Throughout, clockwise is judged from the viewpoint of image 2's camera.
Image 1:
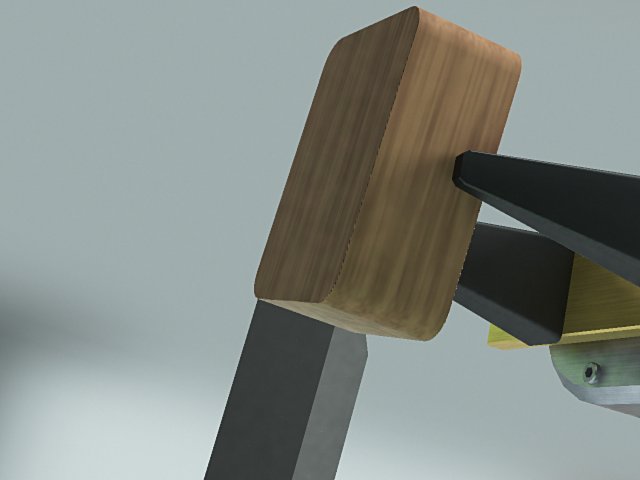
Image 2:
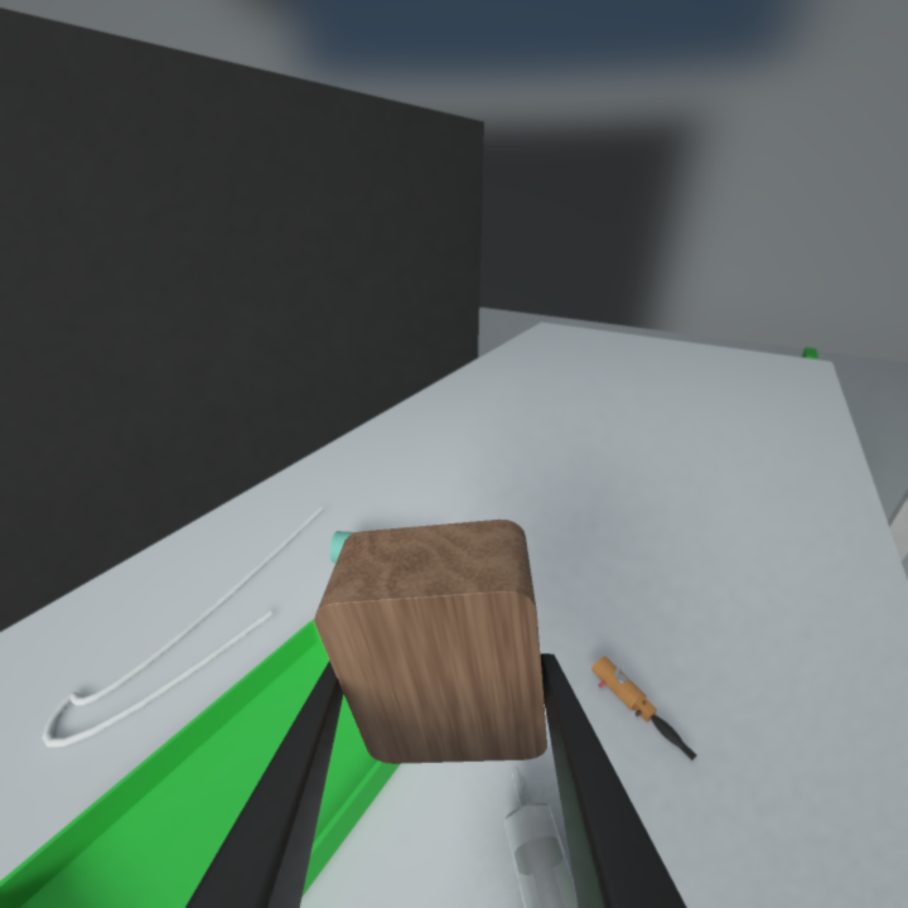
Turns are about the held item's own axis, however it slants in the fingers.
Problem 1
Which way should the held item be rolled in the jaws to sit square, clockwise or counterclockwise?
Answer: clockwise
